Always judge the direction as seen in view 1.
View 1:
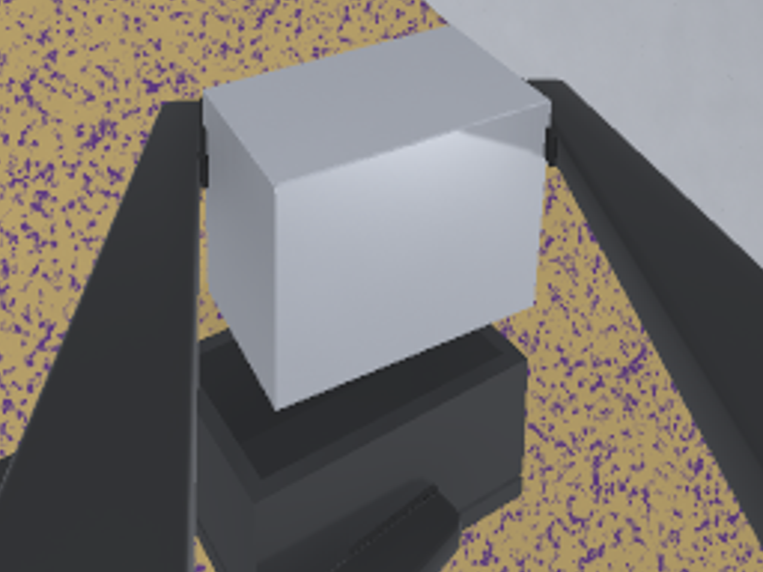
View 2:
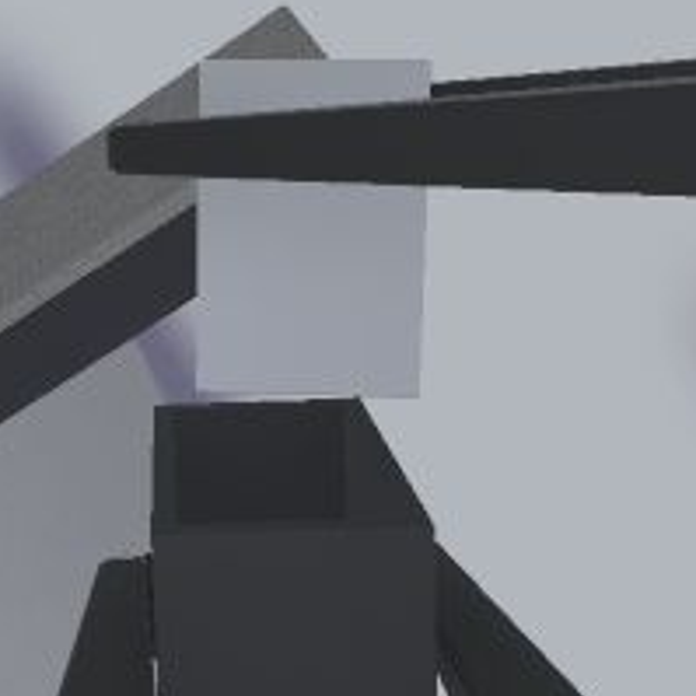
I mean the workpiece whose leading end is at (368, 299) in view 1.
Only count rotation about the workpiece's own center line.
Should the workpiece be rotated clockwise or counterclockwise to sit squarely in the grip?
Clockwise
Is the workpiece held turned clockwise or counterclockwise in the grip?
Counterclockwise
